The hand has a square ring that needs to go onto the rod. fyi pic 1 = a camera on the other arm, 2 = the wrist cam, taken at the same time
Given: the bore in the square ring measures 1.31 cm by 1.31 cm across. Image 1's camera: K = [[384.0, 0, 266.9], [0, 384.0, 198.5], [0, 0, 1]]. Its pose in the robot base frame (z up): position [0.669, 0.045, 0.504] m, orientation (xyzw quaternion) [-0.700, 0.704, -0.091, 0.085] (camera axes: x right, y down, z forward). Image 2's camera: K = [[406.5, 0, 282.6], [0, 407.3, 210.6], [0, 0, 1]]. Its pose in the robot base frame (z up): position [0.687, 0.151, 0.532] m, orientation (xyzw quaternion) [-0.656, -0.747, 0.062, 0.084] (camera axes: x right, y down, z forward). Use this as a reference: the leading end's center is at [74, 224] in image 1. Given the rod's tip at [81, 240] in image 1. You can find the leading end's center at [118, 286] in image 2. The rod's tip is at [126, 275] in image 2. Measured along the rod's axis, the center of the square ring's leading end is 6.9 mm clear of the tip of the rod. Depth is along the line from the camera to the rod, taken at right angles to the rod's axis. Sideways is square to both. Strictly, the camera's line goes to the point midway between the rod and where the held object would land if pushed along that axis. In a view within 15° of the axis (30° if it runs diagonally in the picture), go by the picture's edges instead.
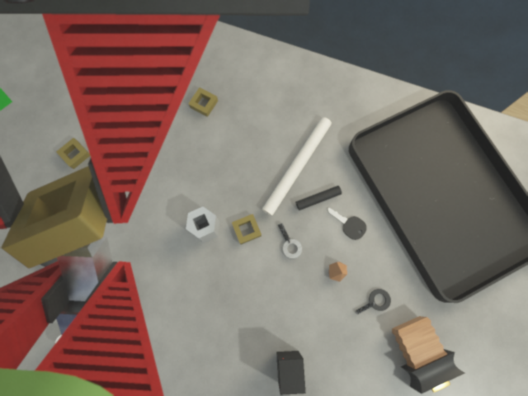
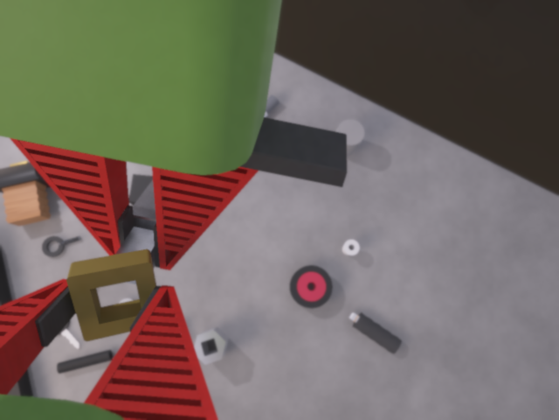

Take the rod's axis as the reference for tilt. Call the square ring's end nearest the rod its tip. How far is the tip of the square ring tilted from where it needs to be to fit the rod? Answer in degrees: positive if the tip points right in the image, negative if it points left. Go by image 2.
-14.3°
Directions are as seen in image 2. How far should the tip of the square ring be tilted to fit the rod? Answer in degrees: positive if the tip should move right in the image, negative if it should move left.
+14.3°
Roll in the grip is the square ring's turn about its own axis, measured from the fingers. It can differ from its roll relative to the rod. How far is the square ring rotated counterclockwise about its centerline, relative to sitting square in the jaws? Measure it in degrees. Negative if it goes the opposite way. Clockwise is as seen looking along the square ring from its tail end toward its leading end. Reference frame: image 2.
4.0
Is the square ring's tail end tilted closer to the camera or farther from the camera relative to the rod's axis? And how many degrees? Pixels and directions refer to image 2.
Closer, 22.7°
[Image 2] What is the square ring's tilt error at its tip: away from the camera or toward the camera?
The tip is off by 22.7° away from the camera.
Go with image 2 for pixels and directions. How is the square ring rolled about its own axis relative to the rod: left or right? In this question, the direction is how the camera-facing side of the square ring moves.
Left
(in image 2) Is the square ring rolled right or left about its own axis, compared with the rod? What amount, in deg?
Left, 10.6°
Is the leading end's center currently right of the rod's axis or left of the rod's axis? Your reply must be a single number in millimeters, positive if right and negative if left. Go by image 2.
-0.6
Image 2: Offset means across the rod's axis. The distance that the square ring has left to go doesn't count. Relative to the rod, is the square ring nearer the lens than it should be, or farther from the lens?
Nearer
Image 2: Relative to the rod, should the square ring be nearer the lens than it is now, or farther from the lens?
Farther
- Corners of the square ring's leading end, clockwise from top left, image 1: [49, 212], [115, 184], [103, 238], [27, 270]
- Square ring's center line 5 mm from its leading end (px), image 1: [62, 213]
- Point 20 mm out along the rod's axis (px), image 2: [99, 319]
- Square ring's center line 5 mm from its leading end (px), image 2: [117, 294]
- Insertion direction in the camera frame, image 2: [0.10, -0.55, 0.83]
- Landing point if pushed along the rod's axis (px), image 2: [126, 272]
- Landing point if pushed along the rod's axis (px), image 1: [78, 243]
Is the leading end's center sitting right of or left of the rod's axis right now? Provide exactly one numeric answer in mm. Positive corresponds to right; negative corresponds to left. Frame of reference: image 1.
-0.9
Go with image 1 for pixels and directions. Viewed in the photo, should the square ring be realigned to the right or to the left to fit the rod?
Right
